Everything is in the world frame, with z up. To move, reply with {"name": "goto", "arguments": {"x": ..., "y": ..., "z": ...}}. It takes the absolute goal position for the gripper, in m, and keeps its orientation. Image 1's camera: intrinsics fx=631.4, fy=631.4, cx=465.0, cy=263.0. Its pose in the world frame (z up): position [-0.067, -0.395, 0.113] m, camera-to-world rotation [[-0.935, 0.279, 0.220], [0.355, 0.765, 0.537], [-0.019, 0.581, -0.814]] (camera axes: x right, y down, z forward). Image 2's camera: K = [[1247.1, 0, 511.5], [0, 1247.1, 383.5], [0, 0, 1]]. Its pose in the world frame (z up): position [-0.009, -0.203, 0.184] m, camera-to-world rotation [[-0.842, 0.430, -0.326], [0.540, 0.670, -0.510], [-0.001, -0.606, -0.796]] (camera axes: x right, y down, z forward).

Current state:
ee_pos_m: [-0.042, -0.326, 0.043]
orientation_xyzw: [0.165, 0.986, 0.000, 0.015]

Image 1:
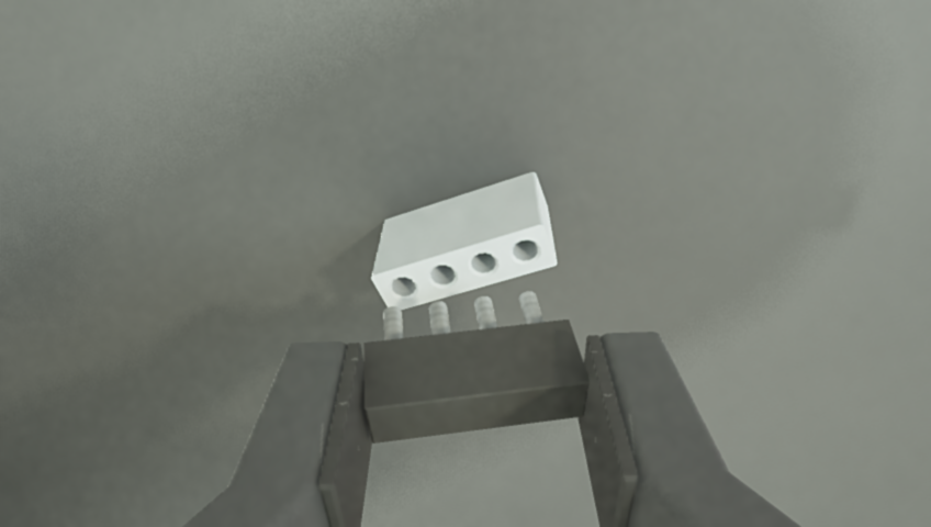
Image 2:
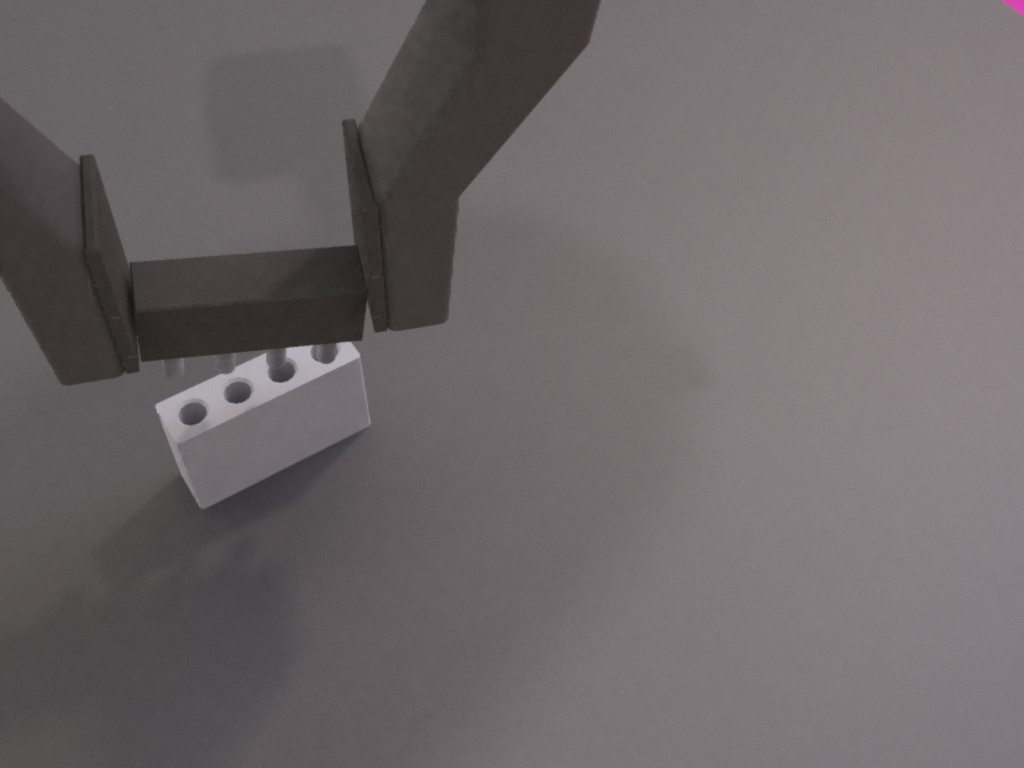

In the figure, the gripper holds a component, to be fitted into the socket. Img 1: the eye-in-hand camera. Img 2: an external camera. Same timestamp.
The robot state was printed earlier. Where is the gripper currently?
[-0.042, -0.326, 0.043]
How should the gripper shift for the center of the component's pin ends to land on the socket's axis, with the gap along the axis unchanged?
{"name": "goto", "arguments": {"x": -0.043, "y": -0.328, "z": 0.043}}
